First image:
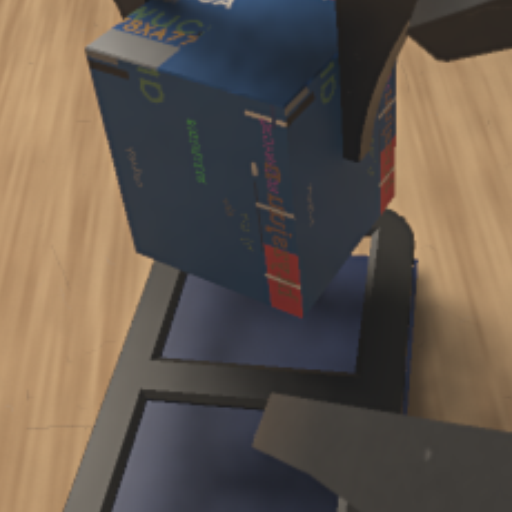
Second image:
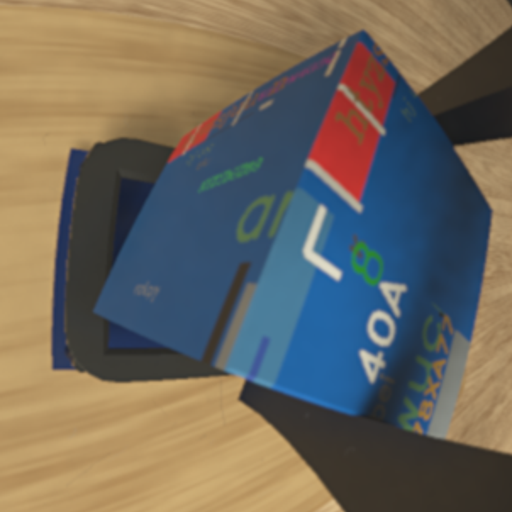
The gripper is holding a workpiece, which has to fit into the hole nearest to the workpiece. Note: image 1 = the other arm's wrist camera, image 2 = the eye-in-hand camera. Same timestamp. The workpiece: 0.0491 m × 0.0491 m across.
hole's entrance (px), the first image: (272, 289)
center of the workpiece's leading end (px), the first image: (269, 224)
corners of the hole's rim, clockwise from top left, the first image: (202, 221), (371, 232), (354, 370), (159, 354)
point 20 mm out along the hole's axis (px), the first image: (267, 237)
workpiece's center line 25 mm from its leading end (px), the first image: (260, 148)
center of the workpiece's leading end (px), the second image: (215, 264)
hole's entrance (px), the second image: (190, 267)
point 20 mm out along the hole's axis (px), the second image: (222, 265)
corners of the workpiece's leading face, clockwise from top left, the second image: (181, 137), (307, 230), (251, 379), (92, 311)
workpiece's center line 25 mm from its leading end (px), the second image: (273, 261)
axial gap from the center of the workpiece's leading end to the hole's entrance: 0.022 m
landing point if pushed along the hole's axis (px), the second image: (181, 267)
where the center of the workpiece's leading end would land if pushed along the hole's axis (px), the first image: (274, 281)
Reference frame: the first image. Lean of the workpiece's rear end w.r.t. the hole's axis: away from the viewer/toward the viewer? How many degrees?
1° away
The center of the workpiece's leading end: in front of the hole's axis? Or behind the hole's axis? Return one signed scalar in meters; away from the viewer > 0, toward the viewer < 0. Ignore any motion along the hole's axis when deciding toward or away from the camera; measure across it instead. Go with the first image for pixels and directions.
0.003
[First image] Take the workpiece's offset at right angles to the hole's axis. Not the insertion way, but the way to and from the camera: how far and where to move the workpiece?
3 mm closer to the camera
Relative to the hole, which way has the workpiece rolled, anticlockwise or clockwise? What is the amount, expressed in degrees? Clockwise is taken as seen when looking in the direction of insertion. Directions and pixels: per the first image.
22° clockwise
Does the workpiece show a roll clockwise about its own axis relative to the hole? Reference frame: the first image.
yes
